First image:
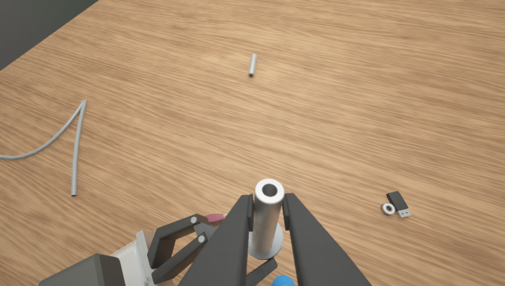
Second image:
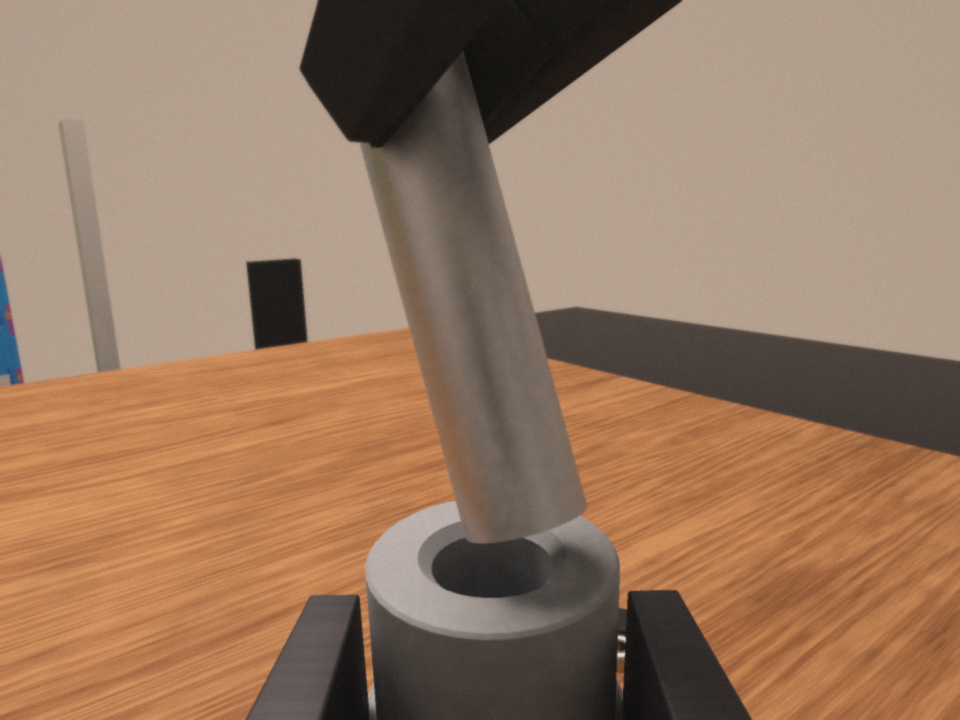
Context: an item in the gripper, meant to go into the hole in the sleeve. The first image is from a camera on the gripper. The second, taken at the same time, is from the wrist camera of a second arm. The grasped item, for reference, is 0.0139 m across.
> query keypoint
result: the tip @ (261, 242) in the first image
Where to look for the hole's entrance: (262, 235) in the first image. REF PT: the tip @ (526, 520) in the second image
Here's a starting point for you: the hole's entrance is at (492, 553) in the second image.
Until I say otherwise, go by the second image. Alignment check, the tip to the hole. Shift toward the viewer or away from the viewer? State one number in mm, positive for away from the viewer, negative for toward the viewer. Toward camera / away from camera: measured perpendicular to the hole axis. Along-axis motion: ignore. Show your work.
Tip at (526, 520), hole at (492, 553)
Gap along the axis ≈ 5.2 mm
Pushed straight in, it lands at (526, 562)
Its miss has a component of 9.7 px toward the viewer
Scale that way ≈ 4.81 px/mm
Offset = 9.7 / 4.81 = 2.0 mm
Final answer: 2.0

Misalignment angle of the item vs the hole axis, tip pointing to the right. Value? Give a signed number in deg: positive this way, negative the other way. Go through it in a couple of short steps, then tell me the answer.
Tip at (526, 520)
30 mm back along its center line: (455, 259)
If it were straight, that would be at (524, 245)
The difference has a component of 71.0 px to the left
At about 9.52 px/mm, that's 71.0 / 9.52 = 7.5 mm
Its tail end leans asin(7.5 / 30) = 14° that way, so its tip points to the right
Final answer: 14

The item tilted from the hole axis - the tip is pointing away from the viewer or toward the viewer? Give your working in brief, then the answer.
If it were straight, the item would be seen about 61° from end-on
It's seen about 77° from end-on
Its tail end leans 77 - 61 = 16° away from the viewer, so its tip points toward the viewer
Final answer: toward
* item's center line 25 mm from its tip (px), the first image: (264, 225)
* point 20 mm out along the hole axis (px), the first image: (260, 233)
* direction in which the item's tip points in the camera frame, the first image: [-0.03, 0.74, 0.67]
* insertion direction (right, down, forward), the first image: [0.09, 0.46, 0.88]
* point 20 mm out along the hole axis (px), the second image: (488, 387)
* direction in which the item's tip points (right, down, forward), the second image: [0.26, 0.96, -0.03]
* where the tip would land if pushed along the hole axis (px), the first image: (262, 242)

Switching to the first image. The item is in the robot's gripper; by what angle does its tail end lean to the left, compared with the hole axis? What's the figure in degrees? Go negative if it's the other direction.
-7

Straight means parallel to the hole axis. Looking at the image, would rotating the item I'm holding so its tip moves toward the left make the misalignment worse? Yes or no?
Yes
